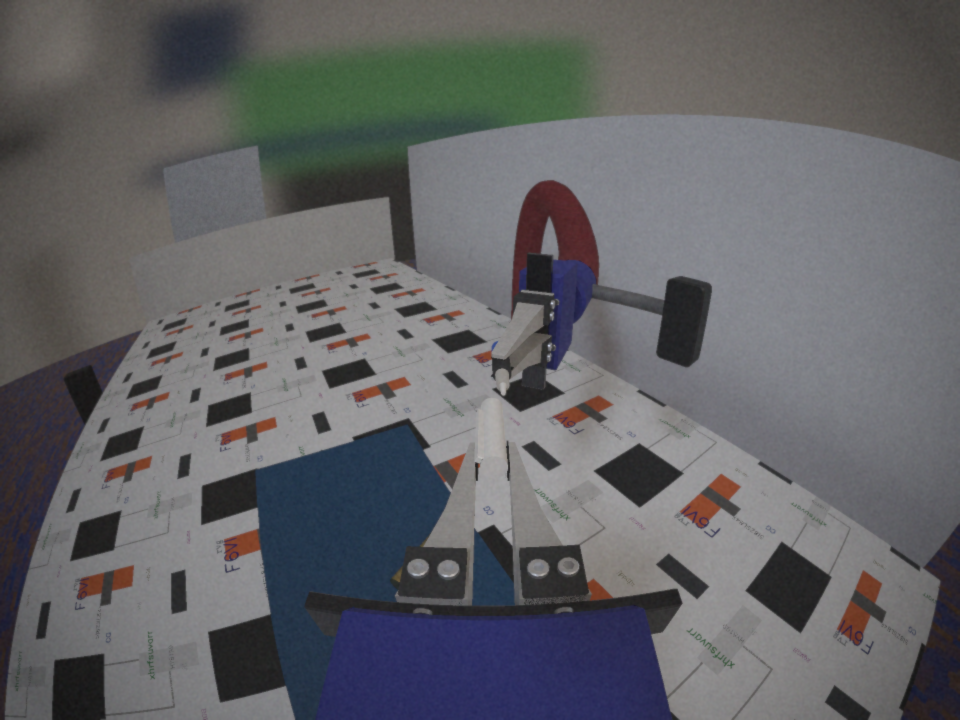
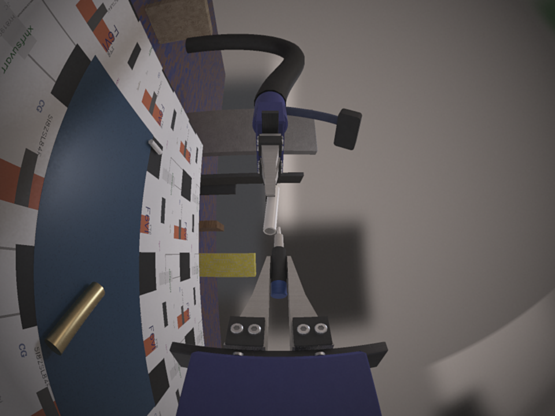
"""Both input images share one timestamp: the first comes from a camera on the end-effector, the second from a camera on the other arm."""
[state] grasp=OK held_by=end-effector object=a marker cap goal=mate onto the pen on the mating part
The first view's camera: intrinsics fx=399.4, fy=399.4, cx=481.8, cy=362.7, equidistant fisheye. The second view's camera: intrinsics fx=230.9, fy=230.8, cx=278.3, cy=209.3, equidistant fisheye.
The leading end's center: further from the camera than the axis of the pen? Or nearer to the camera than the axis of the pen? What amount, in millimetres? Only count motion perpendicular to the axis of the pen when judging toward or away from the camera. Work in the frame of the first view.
Further, 7.0 mm
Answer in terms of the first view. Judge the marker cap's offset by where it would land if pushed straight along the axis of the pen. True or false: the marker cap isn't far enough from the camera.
False
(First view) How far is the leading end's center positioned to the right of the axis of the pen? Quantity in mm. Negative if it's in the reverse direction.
-5.9
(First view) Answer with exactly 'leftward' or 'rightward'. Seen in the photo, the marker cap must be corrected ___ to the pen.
rightward
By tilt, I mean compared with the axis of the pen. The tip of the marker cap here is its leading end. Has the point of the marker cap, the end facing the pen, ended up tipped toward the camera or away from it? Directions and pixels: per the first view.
Away from it
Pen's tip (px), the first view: (503, 393)
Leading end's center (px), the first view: (491, 407)
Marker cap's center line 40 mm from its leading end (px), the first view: (493, 454)
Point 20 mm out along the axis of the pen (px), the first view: (505, 415)
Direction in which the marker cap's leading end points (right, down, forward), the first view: [0.00, -0.37, 0.93]
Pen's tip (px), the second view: (278, 227)
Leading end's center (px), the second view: (269, 231)
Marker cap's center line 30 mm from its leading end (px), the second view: (272, 203)
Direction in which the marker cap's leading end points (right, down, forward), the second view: [-0.06, 0.75, -0.66]
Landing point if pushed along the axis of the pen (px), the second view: (269, 231)
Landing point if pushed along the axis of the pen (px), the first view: (491, 406)
